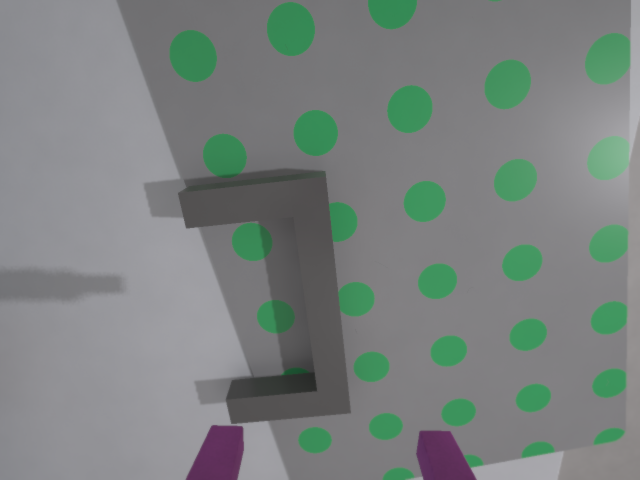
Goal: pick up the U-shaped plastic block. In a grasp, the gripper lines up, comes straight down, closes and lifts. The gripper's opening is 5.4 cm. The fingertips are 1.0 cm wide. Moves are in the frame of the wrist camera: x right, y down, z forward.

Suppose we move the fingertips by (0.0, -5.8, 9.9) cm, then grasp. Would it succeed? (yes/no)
yes

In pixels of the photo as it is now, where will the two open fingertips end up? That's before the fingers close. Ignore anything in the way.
(278, 245) and (374, 248)

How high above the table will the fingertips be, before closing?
0.5 cm
